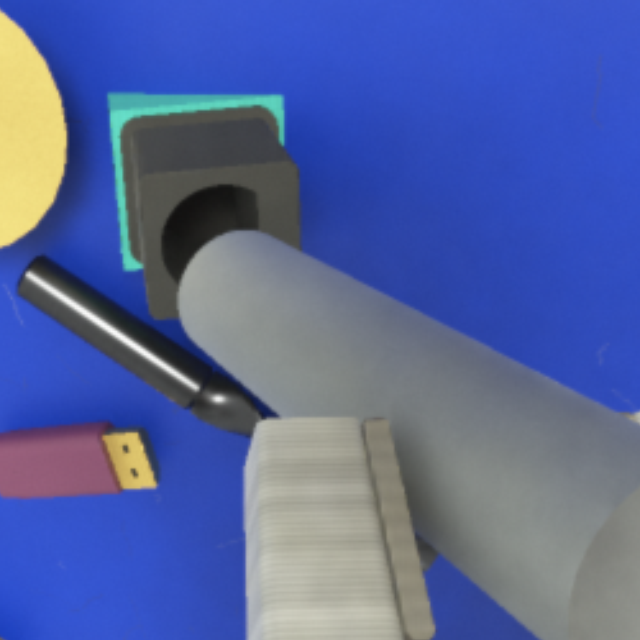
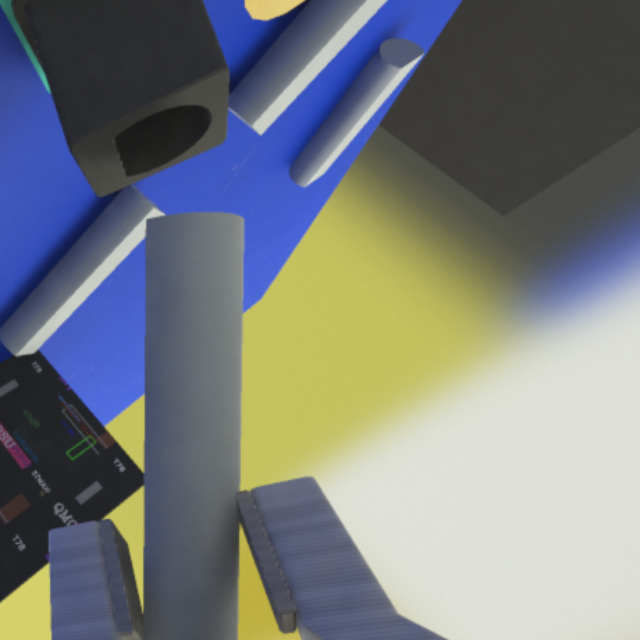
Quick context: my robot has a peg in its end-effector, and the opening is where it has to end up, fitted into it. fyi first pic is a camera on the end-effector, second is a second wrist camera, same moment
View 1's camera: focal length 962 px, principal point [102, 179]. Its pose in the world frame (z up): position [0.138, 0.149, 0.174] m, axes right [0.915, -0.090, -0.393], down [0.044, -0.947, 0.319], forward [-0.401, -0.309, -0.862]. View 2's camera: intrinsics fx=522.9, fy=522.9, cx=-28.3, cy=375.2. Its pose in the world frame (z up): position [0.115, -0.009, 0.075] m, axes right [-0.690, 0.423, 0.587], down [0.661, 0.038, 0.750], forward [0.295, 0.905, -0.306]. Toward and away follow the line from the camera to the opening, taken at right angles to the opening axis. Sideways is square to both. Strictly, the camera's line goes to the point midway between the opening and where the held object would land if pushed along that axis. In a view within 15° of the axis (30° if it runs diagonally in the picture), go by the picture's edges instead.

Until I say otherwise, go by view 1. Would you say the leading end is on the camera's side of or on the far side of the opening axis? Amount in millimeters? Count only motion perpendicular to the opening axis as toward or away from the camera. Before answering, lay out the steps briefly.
View 1: leading end at [238, 293], opening at [222, 243]
View 2: leading end at [181, 226], opening at [152, 144]
Let g be the gap along the axis, d the offset away from view 1's camera, and s the offset to the right in view 1
s ≈ -0.3 mm
In view 1 it looks 7.8 mm out along the axis: 0.39 g + 0.92 d = 7.8
In view 2 it looks 14.5 mm out along the axis: 0.9 g - 0.42 d + 0.1 s = 14.5
Solving: g = 16.8 mm, d = 1.4 mm
=> far side, 1.4 mm

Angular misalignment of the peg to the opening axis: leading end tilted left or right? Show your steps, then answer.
Leading end at [238, 293]
50 mm back along its center line: [463, 444]
If it were straight, that would be at [317, 509]
The difference has a component of 162.2 px right
At about 10.29 px/mm, that's 162.2 / 10.29 = 15.8 mm
Its rear end leans asin(15.8 / 50) = 18° that way, so its leading end points left
=> left

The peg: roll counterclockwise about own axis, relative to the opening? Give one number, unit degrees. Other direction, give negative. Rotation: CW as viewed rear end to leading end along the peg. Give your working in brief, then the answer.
Across its leading end, its midline runs from [238, 230] to [239, 355]
Matched to the opening, that would run from [234, 231] to [243, 354]
So it's rolled about 4° clockwise
=> -4

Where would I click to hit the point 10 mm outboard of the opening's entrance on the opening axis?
[231, 267]

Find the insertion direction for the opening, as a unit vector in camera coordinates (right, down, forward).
[-0.02, -0.31, 0.95]

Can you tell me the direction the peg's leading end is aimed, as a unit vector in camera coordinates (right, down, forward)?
[-0.31, -0.19, 0.93]

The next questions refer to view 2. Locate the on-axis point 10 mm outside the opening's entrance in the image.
[169, 194]

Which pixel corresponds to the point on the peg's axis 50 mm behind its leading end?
[178, 512]

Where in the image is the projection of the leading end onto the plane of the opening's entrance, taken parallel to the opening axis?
[151, 141]

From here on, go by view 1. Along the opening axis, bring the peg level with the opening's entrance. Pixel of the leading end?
[223, 250]

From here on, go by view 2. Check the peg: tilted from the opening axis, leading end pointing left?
no

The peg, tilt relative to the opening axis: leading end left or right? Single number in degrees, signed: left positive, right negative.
-18
